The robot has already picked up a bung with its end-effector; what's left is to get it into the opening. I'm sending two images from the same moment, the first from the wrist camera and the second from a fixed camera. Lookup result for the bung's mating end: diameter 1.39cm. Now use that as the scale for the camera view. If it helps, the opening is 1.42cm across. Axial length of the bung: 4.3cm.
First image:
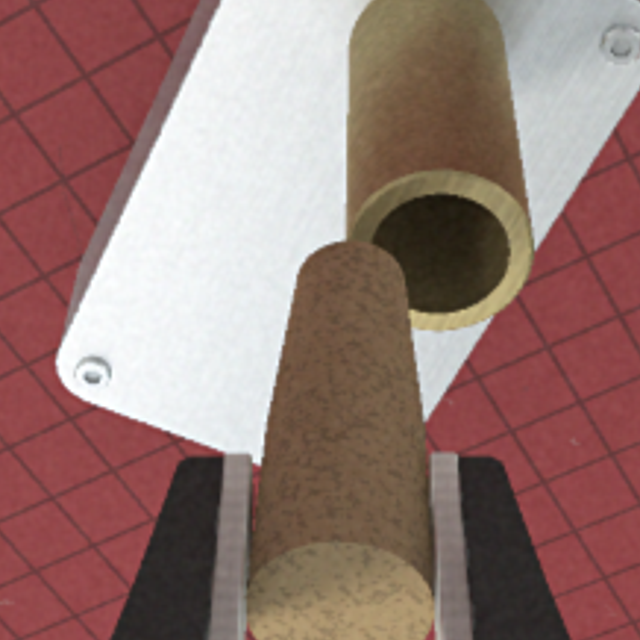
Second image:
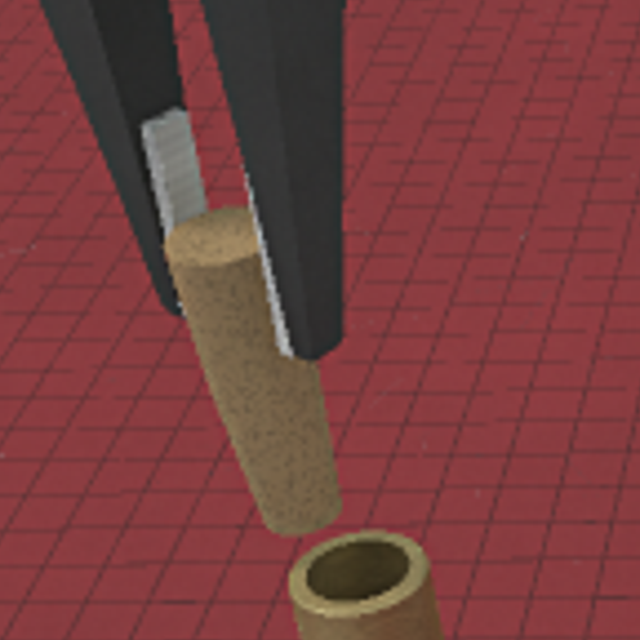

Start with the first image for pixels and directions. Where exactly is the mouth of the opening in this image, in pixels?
(439, 255)

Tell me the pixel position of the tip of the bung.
(350, 286)

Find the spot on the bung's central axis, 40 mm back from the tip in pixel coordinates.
(340, 584)

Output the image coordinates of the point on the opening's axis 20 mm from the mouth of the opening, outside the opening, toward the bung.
(447, 374)

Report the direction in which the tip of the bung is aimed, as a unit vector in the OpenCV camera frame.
[0.02, -0.63, 0.78]

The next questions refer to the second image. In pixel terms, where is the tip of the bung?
(303, 511)

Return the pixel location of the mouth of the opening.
(358, 570)

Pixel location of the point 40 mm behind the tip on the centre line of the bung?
(228, 254)

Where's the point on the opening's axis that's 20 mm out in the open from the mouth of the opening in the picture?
(330, 447)

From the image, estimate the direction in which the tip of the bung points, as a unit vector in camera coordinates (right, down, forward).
[0.08, 0.78, 0.62]

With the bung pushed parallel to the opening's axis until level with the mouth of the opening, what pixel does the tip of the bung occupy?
(312, 550)

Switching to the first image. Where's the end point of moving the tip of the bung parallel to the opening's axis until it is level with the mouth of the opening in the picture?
(350, 250)

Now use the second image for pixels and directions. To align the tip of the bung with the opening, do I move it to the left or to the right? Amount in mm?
Right, 5.3 mm

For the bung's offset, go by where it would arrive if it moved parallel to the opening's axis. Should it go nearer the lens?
Yes

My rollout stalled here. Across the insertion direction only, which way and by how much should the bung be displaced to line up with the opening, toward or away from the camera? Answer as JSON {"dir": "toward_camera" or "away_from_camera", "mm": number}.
{"dir": "toward_camera", "mm": 7.1}

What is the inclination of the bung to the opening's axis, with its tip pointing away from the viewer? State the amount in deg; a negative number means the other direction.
+1

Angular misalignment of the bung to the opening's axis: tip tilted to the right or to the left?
Right

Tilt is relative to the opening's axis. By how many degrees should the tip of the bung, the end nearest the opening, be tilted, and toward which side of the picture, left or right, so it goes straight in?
2° to the left
